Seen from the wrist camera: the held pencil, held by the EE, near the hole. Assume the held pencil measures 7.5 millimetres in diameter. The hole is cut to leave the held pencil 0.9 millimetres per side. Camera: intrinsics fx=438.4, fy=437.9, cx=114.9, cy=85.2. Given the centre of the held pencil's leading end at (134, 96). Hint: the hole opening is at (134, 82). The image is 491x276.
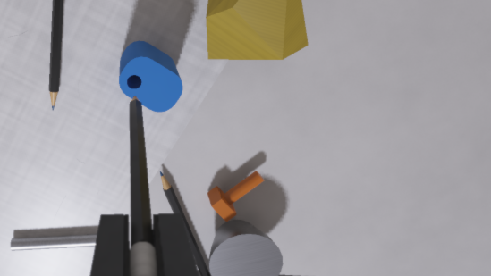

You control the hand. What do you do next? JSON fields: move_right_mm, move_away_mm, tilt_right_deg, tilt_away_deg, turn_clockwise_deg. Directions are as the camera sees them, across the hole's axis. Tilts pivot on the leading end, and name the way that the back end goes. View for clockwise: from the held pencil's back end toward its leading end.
{"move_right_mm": 0.0, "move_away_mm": -0.5, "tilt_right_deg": 0, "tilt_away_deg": 0, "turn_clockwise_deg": 0}
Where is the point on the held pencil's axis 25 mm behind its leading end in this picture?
(135, 112)
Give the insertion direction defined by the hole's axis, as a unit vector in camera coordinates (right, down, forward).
[0.02, -0.32, 0.95]
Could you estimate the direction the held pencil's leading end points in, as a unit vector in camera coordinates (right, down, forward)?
[0.03, -0.32, 0.95]
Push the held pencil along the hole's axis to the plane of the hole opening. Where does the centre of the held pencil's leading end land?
(134, 82)
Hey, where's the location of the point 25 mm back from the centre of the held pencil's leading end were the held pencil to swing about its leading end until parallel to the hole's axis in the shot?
(135, 112)
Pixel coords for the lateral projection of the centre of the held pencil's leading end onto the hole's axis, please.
(134, 95)
